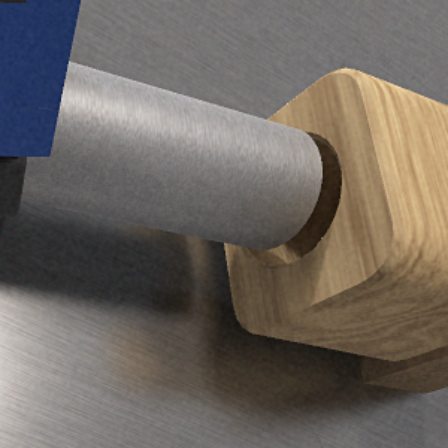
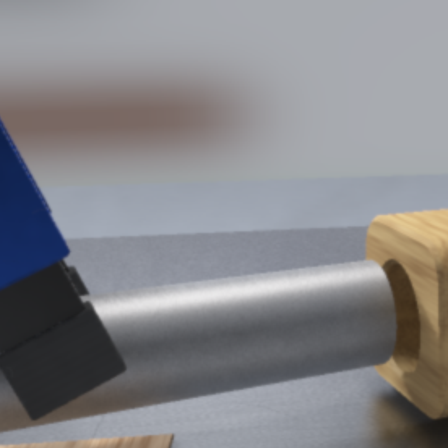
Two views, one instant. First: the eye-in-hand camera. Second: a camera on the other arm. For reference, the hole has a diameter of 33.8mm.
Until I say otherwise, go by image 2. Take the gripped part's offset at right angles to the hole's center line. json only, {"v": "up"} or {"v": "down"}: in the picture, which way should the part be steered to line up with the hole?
{"v": "down"}
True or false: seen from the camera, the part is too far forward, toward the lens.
True
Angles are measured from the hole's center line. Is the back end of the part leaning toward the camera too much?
Yes
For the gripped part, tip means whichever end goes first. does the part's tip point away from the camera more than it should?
yes
